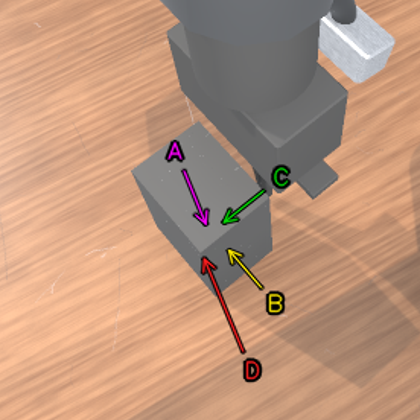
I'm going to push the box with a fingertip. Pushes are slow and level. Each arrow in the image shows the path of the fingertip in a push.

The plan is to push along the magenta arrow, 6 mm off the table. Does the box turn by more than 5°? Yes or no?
No
